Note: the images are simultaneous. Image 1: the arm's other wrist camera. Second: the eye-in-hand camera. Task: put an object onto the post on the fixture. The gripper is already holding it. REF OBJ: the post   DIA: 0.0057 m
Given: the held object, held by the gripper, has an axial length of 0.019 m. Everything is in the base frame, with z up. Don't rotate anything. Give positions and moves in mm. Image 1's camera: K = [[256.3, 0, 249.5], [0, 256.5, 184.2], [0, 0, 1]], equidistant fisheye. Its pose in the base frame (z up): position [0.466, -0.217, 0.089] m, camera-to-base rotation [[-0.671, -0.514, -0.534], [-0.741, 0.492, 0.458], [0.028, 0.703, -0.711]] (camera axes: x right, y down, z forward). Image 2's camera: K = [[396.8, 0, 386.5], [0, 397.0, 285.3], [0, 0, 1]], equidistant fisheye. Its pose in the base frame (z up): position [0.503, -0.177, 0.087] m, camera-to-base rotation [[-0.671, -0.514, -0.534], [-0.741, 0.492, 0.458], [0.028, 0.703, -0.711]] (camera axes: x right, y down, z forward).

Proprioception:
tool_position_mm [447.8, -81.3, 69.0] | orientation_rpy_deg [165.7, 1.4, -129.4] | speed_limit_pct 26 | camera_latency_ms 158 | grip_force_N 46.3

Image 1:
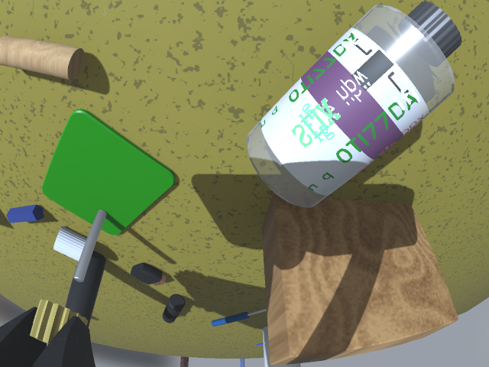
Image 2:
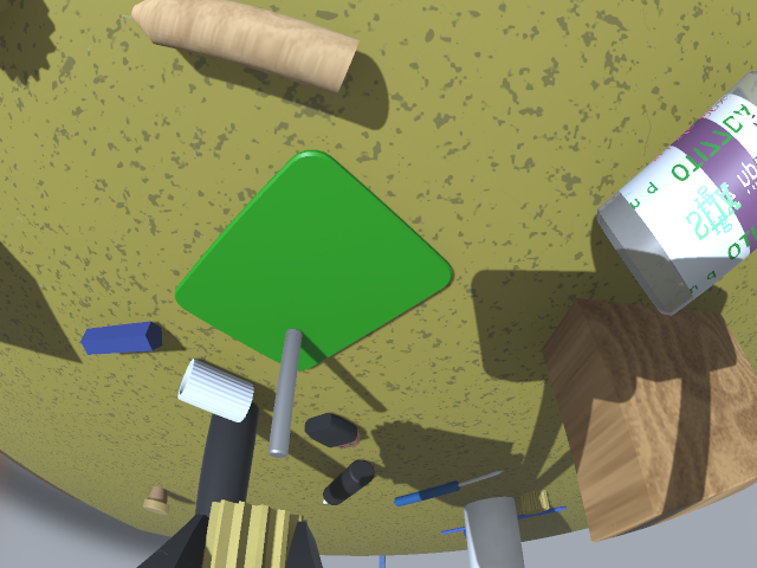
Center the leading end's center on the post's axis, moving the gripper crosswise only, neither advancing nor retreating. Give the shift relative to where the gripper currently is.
[-2.3, -2.5, 0.0]
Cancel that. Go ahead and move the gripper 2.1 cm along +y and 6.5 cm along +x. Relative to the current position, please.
[65.0, 21.0, 0.0]
